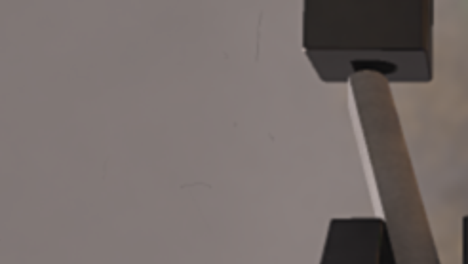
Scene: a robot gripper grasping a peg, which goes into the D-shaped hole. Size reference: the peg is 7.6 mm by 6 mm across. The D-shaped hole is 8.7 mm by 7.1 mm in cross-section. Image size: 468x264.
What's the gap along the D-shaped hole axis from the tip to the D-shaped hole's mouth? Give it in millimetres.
5.2 mm

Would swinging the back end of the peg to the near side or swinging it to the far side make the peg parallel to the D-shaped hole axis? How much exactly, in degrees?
31 degrees to the far side

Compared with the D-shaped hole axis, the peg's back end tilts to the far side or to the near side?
near side

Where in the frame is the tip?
(362, 88)

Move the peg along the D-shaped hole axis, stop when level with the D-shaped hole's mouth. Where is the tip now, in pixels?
(363, 53)

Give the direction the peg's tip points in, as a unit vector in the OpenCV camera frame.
[-0.24, -0.81, 0.54]

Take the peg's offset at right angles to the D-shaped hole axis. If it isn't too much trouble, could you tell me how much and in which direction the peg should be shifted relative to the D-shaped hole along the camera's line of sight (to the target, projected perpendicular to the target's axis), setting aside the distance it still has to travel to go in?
7.3 mm away from the camera

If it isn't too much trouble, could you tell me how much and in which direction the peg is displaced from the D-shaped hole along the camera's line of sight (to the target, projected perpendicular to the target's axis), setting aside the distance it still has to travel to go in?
7.3 mm toward the camera

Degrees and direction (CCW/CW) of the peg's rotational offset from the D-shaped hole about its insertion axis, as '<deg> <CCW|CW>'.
10 CW

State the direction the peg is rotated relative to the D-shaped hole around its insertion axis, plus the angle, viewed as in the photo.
clockwise, 10°

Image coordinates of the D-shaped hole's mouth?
(370, 67)

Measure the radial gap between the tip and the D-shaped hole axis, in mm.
7.4
